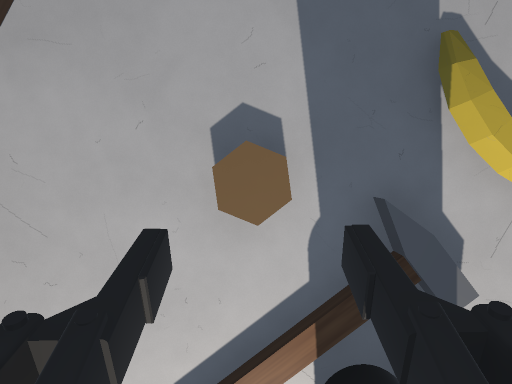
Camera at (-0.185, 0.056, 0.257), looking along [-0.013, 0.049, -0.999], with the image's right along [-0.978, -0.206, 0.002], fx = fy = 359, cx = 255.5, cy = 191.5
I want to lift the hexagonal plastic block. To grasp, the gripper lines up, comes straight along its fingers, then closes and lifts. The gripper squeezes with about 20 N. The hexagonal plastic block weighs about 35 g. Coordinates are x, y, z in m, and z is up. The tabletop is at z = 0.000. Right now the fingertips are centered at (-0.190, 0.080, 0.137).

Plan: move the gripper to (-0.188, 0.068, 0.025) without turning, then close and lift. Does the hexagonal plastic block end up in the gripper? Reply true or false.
false

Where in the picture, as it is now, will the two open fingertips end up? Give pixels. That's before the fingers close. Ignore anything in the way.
(211, 194) and (301, 192)
